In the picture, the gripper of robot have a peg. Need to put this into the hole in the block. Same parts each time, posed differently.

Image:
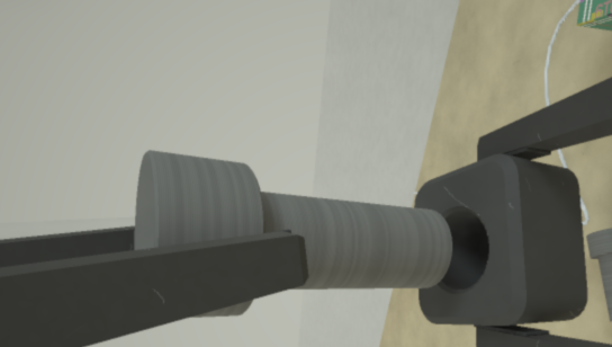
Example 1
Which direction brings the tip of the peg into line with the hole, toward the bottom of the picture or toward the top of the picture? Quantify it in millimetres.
0 mm
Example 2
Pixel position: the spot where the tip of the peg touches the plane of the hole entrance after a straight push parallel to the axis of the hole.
(455, 250)
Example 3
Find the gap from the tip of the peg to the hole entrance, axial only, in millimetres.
12 mm

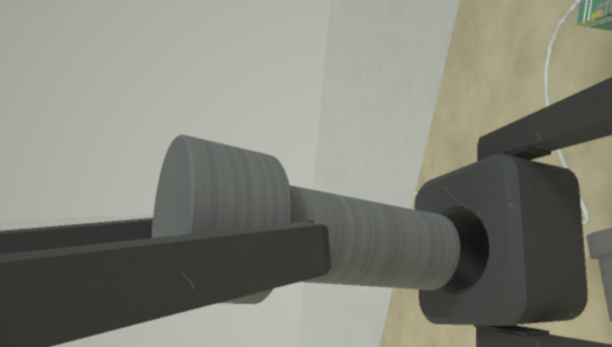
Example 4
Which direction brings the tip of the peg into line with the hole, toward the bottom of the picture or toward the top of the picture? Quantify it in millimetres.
Up, 1 mm
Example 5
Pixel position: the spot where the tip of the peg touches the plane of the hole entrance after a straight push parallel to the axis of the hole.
(451, 253)
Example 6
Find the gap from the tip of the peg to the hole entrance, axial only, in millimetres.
8 mm

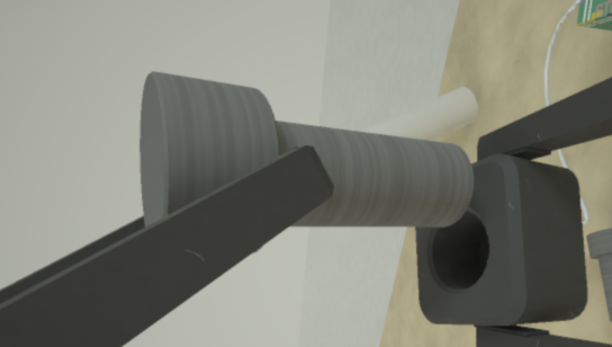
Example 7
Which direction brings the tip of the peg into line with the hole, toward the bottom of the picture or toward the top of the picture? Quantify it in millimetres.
Down, 17 mm
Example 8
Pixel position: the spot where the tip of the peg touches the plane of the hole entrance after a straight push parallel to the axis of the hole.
(474, 190)
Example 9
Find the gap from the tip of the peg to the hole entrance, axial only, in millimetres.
11 mm

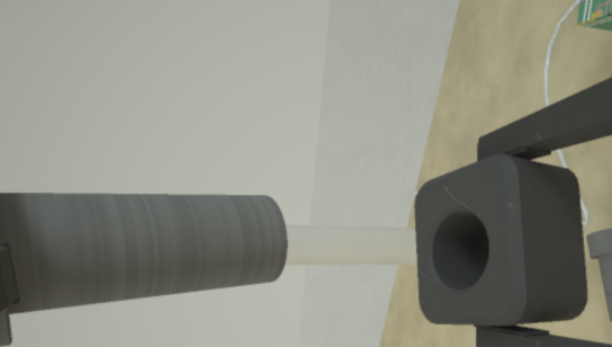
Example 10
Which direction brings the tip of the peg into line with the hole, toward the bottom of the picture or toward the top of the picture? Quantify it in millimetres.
Down, 1 mm
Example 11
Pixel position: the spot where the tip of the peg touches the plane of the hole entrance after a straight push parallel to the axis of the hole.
(429, 247)
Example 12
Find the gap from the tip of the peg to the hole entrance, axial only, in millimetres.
53 mm

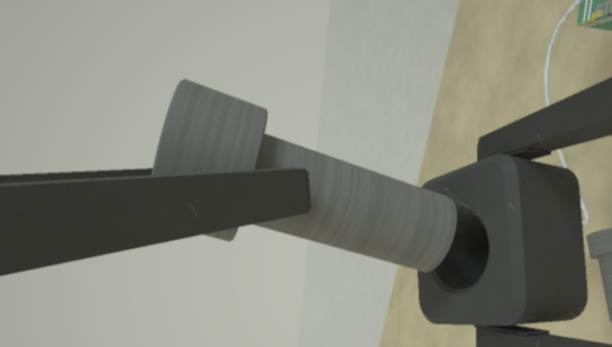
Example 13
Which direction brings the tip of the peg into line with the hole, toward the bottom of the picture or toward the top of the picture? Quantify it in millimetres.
Down, 4 mm
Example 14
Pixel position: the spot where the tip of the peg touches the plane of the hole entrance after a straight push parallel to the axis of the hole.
(457, 235)
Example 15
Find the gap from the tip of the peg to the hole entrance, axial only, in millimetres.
9 mm

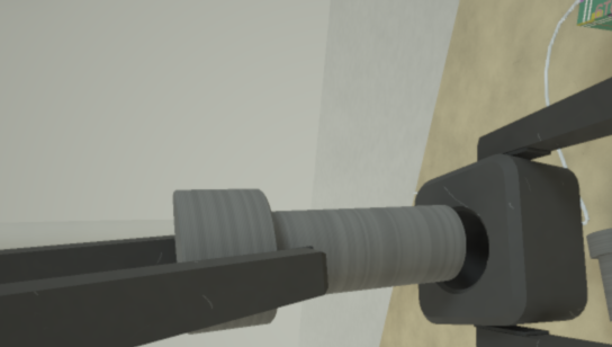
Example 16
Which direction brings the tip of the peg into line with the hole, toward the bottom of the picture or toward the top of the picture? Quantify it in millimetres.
Down, 2 mm
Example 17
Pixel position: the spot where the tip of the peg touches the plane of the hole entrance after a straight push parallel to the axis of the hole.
(452, 243)
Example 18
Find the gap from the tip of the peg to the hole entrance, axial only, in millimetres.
4 mm

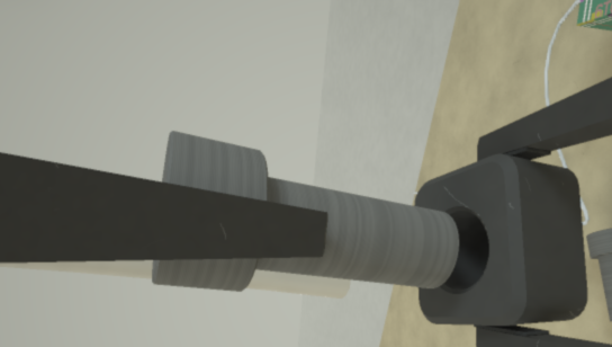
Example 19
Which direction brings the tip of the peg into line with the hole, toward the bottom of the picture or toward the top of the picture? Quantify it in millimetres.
0 mm
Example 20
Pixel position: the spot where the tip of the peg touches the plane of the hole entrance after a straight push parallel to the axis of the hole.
(455, 250)
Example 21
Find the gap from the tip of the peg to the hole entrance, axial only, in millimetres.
8 mm

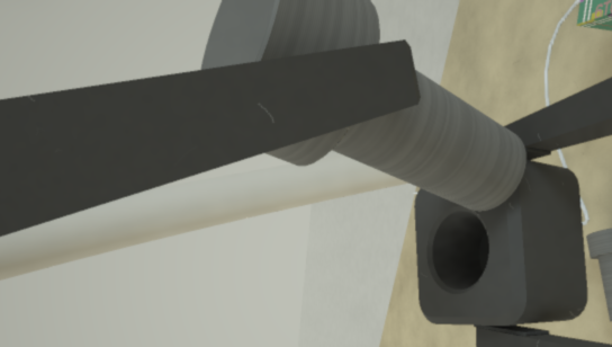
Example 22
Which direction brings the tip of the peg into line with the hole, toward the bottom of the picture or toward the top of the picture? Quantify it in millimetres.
Down, 22 mm
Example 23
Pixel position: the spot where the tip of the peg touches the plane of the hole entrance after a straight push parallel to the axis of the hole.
(494, 171)
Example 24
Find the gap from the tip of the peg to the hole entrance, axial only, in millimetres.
2 mm
